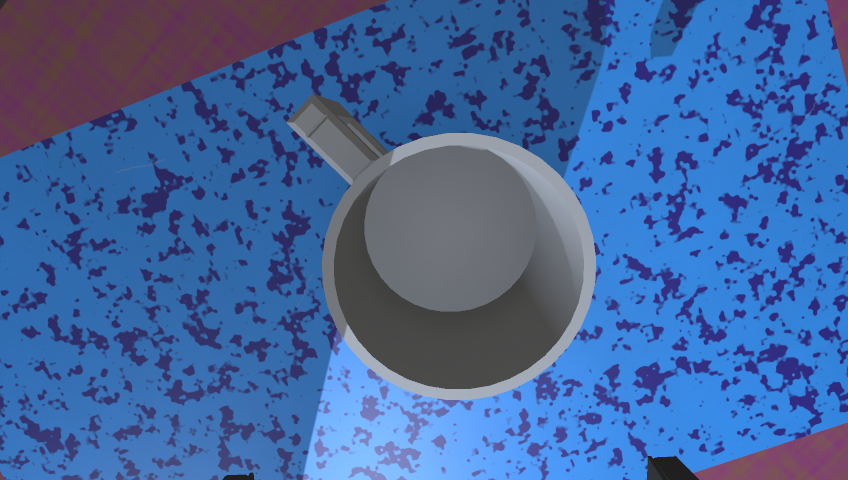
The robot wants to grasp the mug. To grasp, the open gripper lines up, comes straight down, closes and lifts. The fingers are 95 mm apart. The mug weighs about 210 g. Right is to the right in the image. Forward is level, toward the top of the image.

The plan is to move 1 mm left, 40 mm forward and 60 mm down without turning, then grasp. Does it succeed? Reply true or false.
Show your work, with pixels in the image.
Open fingertips: (298, 272) and (586, 258)
Their height above the table: 63 mm
Way in: clear.
The fingers overlap it by 21 mm from their tips.
Width at the pads: 79 mm
Once gripped, the pads press on it head-on.
Weight: about 210 g
Center of mass: (441, 231), 9 mm horizontally from the middle of where it's gripped
The pads can hold that.
Answer: true
